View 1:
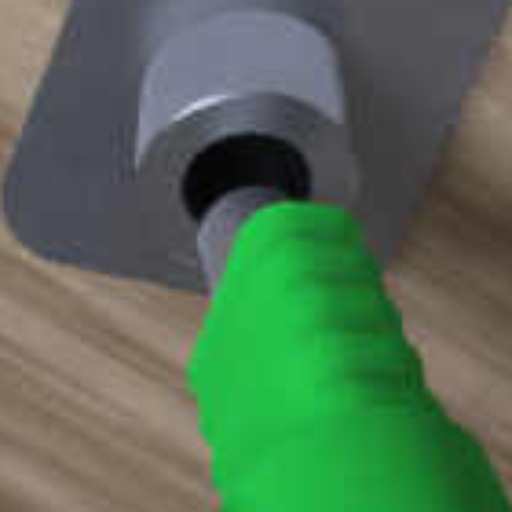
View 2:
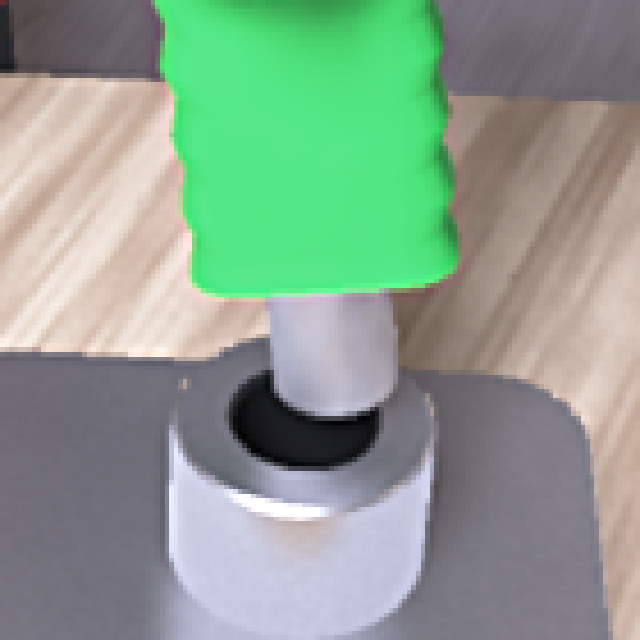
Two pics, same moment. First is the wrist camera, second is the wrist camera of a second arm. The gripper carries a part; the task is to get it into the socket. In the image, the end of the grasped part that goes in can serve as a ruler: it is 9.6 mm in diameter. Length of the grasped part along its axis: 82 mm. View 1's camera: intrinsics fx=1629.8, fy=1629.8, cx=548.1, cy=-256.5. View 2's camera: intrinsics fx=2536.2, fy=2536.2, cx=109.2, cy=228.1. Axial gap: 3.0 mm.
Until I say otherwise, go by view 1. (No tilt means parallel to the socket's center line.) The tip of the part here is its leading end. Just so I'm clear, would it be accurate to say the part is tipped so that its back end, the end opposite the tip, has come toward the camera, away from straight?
Yes

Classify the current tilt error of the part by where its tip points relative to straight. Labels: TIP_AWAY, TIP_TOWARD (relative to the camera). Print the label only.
TIP_AWAY
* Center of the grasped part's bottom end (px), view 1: (249, 229)
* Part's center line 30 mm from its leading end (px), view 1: (326, 451)
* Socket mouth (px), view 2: (304, 417)
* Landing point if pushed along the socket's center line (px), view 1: (249, 208)

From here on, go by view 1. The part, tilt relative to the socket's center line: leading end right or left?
Left

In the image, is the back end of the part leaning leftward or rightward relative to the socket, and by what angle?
Rightward, 10°
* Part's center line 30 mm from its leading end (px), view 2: (301, 38)
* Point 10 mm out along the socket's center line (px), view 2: (310, 321)

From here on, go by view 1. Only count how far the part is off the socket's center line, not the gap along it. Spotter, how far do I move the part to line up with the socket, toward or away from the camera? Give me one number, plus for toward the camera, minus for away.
+2.6 mm

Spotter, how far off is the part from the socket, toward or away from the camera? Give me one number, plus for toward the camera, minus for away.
-2.6 mm
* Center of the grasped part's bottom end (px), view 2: (336, 381)
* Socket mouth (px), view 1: (247, 186)
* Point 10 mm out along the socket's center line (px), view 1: (248, 258)
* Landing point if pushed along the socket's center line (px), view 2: (334, 409)
